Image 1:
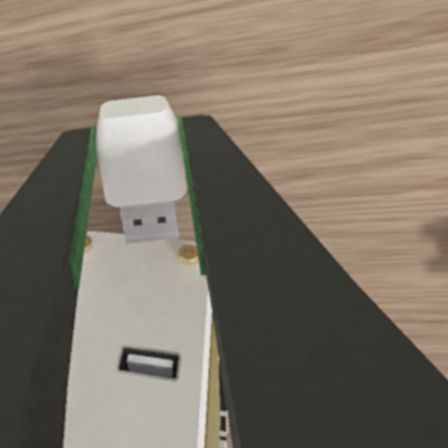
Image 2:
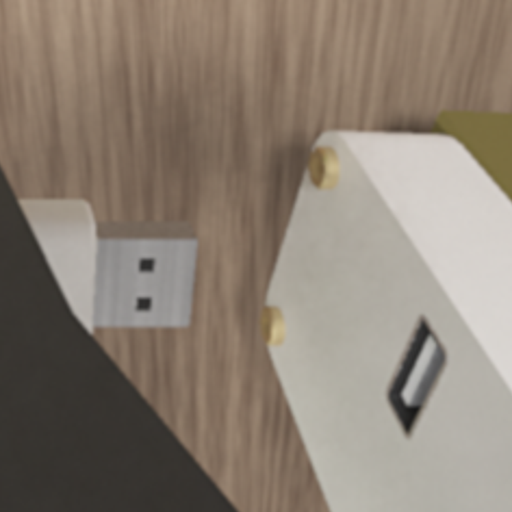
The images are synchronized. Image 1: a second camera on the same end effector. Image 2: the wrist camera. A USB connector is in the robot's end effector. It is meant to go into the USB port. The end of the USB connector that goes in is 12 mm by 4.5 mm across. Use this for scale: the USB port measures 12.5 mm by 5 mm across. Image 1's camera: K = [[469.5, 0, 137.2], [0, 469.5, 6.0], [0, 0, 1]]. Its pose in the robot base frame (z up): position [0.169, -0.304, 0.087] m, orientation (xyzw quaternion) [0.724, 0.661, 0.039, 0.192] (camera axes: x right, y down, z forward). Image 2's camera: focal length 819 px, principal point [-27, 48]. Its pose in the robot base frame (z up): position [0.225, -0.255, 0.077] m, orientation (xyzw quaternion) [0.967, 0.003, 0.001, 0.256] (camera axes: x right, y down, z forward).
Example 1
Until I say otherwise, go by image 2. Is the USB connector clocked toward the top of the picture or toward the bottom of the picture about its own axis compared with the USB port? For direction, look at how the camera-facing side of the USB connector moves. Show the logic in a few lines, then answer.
Across its tip, its midline runs from [185, 316] to [193, 229]
Matched to the USB port, that would run from [182, 309] to [195, 235]
So it's rolled about 11° toward the top of the picture
Final answer: Up

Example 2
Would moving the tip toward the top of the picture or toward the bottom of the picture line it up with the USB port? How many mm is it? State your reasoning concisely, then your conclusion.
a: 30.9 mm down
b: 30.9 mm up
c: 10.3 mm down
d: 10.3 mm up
Tip at [189, 273], USB port at [415, 377]
Gap along the axis ≈ 20.8 mm
Pushed straight in, it lands at [360, 279]
Its miss has a component of 96.4 px toward the top of the picture
Scale that way ≈ 9.4 px/mm
Offset = 96.4 / 9.4 = 10.3 mm
Final answer: c

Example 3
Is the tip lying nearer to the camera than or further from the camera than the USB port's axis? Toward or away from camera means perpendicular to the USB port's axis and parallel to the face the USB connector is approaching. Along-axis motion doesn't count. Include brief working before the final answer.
Image 2: tip at [189, 273], USB port at [415, 377]
Image 1: tip at [152, 234], USB port at [148, 362]
Let g be the gap along the axis, d the offset away from image 2's camera, and s the offset downward in image 2
s ≈ -10.3 mm
In image 2 it looks 22.6 mm out along the axis: 0.88 g + 0.48 d + 0.03 s = 22.6
In image 1 it looks 3.9 mm across the axis (right is positive): -0.51 d - 0.86 s = 3.9
Solving: g = 20.7 mm, d = 9.7 mm
Final answer: Further

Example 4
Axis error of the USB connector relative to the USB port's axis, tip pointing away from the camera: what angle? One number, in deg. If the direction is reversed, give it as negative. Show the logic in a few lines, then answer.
If it were straight, the USB connector would be seen about 74° from end-on
It's seen about 76° from end-on
Its rear end leans 76 - 74 = 2° further from the camera, so its tip points nearer to the camera
Final answer: -2

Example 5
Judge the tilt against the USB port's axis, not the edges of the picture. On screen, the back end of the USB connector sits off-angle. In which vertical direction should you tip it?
Up

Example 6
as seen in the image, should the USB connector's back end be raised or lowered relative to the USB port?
it should be raised.

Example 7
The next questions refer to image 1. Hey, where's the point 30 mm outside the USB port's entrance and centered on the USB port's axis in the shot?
[137, 252]

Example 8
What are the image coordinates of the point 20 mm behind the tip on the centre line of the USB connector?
[141, 159]

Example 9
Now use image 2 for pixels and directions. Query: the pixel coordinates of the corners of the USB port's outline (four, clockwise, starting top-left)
[422, 316], [447, 356], [408, 436], [387, 395]

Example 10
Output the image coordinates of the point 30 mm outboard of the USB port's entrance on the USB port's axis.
[132, 368]

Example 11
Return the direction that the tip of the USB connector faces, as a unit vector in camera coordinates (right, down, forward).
[1.00, 0.00, 0.00]

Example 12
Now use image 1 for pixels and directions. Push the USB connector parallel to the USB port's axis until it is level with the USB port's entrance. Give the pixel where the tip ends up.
[158, 302]

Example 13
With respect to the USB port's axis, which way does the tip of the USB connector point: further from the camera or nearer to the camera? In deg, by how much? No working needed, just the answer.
1° nearer

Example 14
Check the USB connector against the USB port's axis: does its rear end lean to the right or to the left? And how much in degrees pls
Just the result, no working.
3° left
